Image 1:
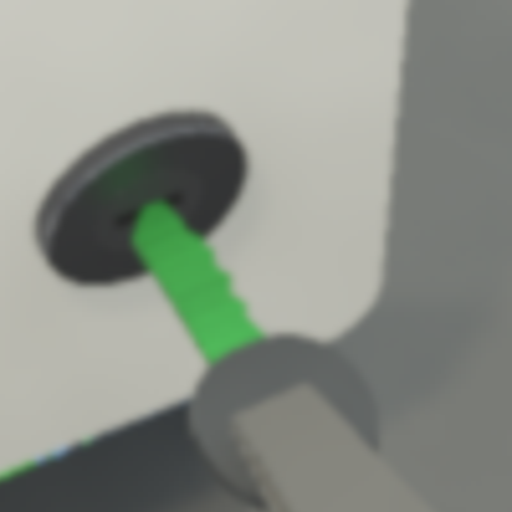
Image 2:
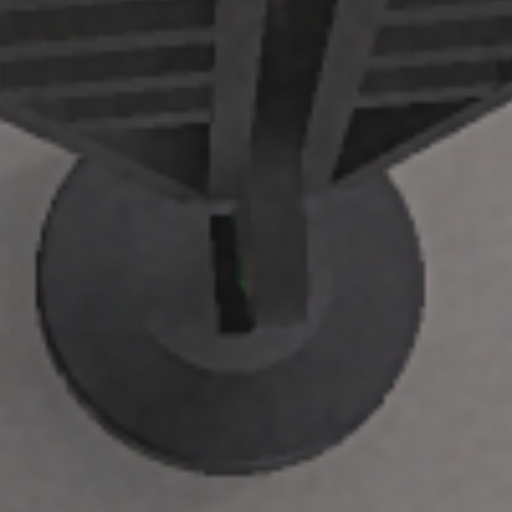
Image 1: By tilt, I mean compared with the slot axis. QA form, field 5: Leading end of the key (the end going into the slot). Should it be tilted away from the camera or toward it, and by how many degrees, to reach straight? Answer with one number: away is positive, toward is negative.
5°
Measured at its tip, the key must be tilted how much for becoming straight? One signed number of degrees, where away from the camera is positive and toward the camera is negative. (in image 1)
+5°
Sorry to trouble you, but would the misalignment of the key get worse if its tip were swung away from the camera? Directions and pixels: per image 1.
No
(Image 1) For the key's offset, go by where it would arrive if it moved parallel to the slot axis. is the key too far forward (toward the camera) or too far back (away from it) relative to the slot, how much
too far forward, 1.3 mm
